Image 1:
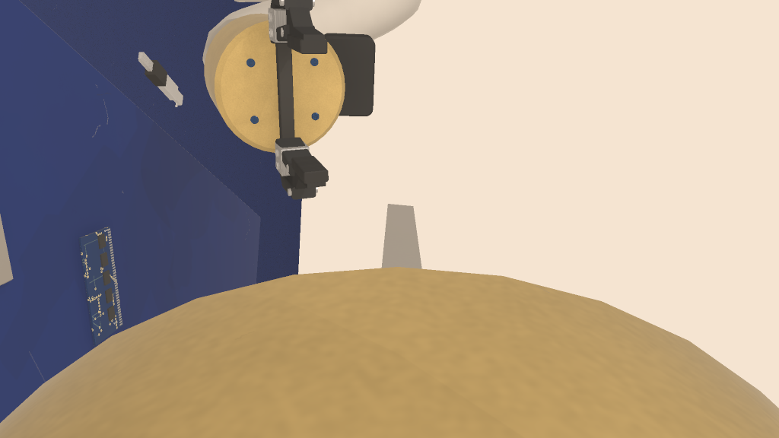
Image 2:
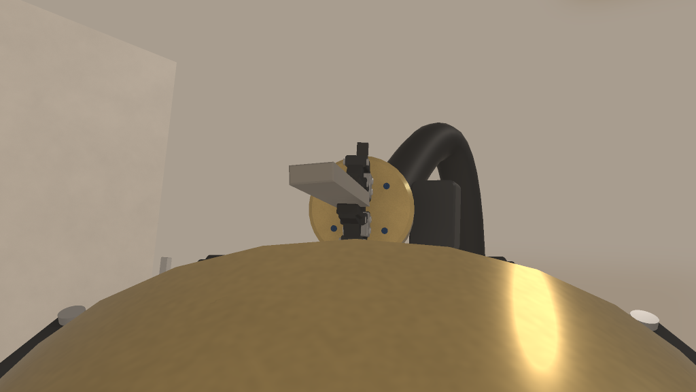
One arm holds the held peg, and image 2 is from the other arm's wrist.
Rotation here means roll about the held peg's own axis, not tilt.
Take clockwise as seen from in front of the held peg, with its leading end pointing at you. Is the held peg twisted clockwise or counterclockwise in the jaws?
counterclockwise
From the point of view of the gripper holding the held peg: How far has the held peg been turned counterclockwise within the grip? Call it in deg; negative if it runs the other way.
-5.3
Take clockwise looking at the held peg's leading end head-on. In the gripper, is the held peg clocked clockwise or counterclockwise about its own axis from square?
counterclockwise
